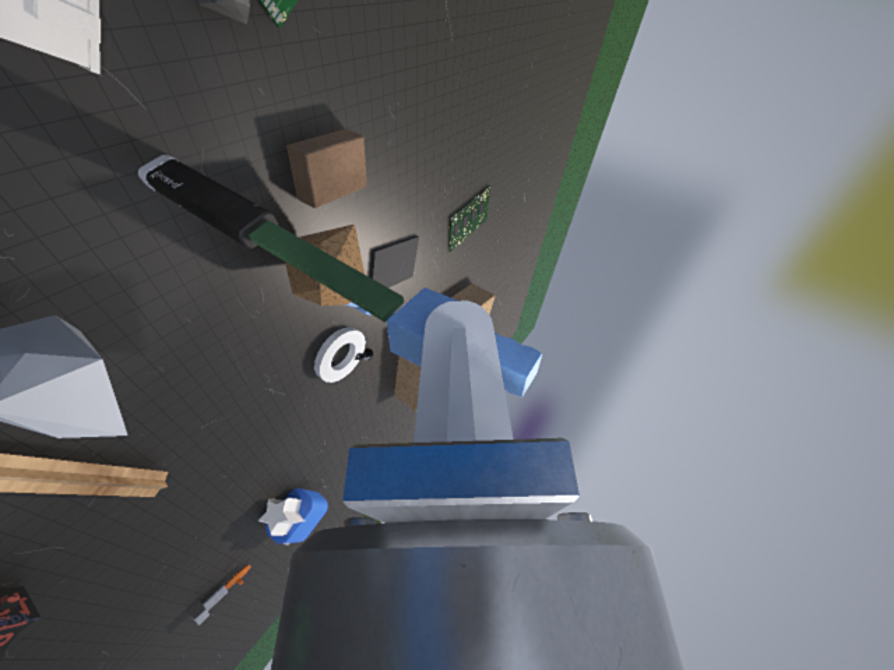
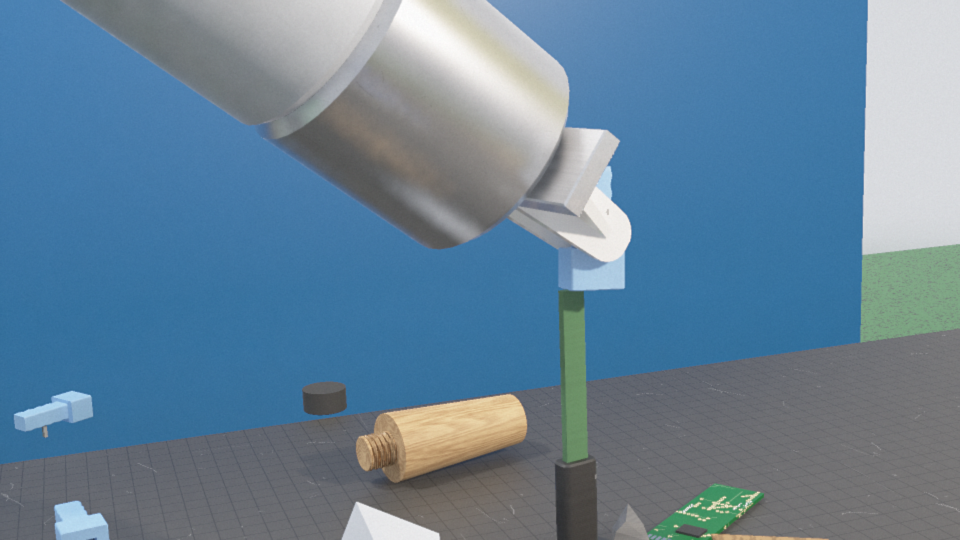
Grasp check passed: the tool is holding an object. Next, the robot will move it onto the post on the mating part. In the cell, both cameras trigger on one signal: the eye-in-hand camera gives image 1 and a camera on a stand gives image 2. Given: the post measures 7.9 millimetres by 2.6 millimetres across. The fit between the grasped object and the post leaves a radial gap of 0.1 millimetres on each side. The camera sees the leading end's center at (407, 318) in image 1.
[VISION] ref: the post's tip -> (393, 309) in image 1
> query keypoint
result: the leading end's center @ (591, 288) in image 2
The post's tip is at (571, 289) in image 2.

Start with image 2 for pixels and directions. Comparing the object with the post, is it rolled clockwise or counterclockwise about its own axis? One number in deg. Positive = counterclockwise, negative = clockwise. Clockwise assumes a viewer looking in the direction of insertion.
-15
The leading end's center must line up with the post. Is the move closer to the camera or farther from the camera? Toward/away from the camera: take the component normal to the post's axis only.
Farther
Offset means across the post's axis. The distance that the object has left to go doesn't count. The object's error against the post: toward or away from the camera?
Toward
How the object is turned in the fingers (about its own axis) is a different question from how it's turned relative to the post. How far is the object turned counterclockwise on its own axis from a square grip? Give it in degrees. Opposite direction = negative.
-15
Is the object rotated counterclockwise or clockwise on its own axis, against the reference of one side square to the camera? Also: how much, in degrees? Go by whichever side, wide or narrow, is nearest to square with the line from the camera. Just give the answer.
Counterclockwise, 22°
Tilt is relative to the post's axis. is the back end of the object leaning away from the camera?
yes
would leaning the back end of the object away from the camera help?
no
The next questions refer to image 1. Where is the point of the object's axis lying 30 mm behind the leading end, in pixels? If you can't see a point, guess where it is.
(507, 364)
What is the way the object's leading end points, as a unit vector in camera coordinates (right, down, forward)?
[-0.85, -0.38, 0.38]
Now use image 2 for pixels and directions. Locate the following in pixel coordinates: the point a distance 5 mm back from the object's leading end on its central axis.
(591, 271)
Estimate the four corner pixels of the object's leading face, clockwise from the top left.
(557, 287), (609, 285), (625, 289), (571, 291)
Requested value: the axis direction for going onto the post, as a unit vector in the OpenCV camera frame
[0.04, 0.98, 0.19]
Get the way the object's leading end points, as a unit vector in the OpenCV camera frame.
[0.01, 1.00, 0.10]
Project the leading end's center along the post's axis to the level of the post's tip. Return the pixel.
(591, 291)
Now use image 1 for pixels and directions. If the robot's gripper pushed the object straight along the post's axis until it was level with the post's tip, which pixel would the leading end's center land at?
(404, 317)
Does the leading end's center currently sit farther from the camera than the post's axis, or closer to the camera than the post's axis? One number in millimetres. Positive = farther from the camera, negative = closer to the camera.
7
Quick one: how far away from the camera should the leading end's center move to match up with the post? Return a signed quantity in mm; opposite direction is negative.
-7
